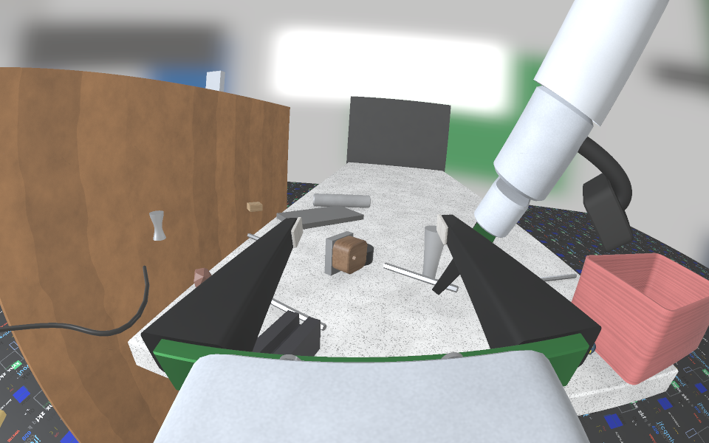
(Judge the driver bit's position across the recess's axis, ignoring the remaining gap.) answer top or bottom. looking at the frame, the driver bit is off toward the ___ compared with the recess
top
